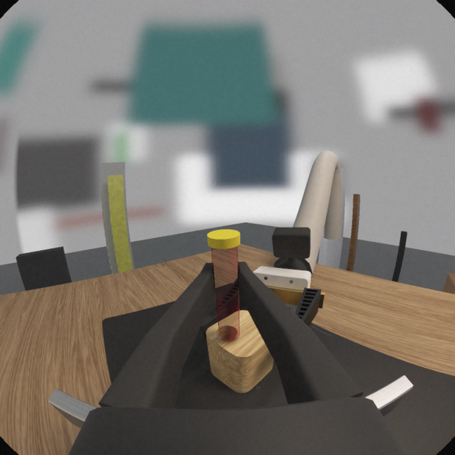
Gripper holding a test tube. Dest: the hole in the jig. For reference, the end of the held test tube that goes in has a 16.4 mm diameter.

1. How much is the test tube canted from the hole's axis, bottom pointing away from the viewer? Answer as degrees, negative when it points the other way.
5
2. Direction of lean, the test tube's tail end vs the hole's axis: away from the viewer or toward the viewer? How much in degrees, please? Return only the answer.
5° toward
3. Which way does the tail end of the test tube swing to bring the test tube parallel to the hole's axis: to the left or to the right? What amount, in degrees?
1° right
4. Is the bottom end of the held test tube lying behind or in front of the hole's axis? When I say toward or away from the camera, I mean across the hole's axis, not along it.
In front
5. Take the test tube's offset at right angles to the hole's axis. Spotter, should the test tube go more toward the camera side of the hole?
No
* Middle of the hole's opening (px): (226, 332)
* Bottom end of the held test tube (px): (229, 335)
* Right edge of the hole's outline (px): (237, 331)
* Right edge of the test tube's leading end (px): (238, 334)
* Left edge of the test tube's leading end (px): (220, 335)
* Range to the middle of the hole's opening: 17.0 cm
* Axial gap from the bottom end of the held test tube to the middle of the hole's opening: 2.7 mm
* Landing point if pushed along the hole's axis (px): (229, 337)
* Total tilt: 5°
